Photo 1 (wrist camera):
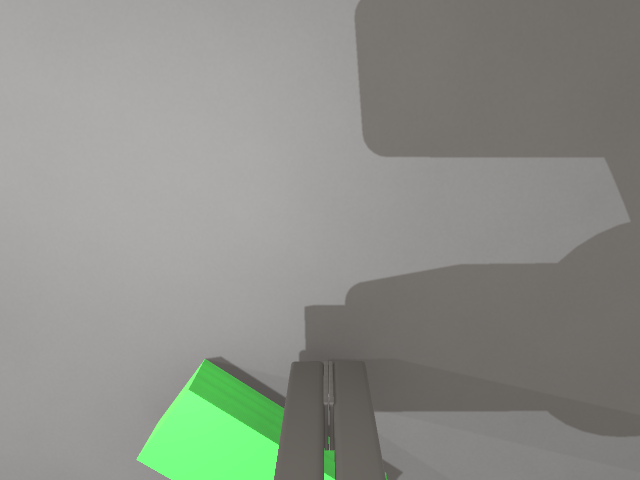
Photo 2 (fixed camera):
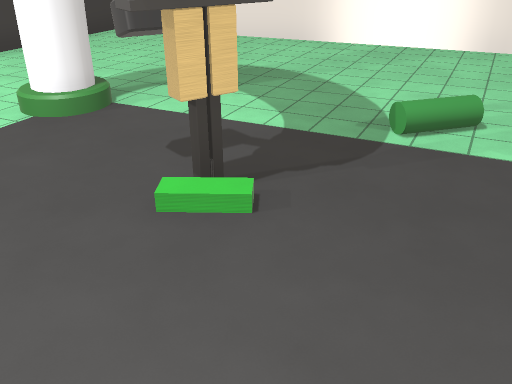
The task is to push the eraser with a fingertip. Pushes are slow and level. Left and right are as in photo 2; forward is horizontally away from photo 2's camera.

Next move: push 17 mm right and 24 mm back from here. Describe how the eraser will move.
It slides, and turns clockwise by about 30° (seen from above).
